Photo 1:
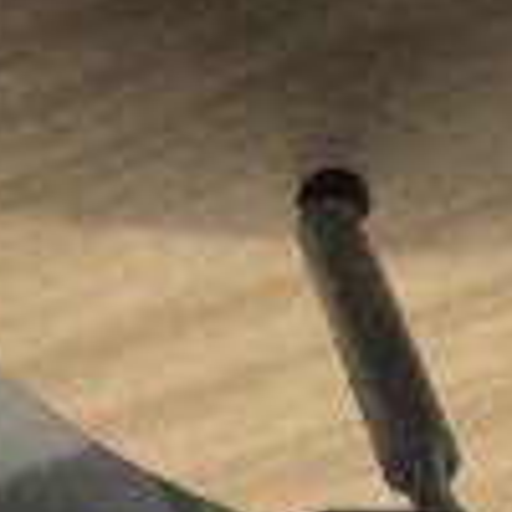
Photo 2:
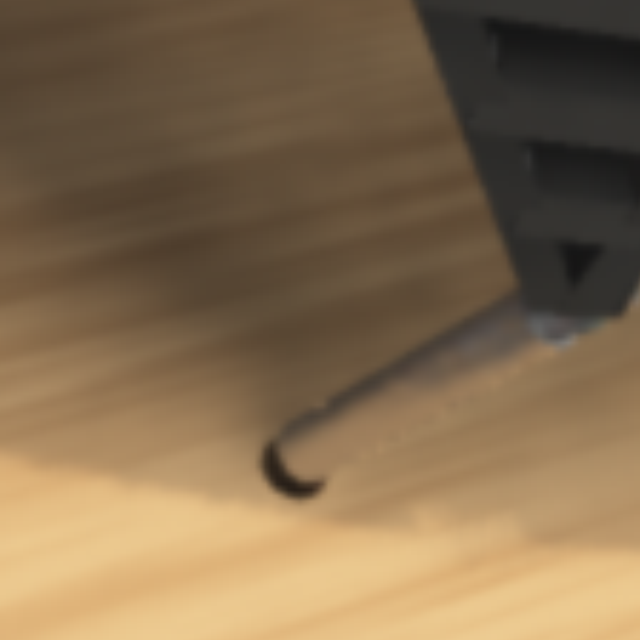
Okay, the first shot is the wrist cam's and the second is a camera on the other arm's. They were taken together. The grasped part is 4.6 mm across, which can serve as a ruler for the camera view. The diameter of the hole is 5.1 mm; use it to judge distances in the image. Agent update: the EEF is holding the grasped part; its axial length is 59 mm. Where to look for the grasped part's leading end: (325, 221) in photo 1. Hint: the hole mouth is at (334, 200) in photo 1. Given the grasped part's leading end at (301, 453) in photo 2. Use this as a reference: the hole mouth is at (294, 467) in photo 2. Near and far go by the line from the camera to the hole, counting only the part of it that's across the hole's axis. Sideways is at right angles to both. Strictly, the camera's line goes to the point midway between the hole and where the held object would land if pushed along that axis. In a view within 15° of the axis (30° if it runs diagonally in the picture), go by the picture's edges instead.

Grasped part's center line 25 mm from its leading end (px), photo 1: (418, 454)
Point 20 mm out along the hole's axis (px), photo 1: (321, 363)
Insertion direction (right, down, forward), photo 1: [-0.02, -0.43, 0.90]
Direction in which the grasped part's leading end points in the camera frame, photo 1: [-0.27, -0.48, 0.84]
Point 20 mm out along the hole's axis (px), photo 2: (403, 334)
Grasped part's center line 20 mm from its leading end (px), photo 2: (486, 348)
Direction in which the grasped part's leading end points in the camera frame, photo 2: [-0.55, 0.30, 0.78]
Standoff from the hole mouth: 2.6 mm
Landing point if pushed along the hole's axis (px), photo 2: (288, 468)
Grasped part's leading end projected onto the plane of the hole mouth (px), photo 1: (327, 202)
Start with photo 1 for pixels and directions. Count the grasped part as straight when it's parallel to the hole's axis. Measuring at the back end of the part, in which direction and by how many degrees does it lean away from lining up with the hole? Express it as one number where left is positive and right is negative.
-14.9°
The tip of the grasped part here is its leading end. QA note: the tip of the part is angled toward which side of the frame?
Left
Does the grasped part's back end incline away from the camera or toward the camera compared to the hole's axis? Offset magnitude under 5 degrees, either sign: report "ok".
ok
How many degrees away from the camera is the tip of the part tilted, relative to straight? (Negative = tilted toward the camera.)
-2.4°
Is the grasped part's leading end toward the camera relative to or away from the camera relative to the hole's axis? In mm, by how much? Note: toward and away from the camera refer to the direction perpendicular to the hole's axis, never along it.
Away, 0.2 mm
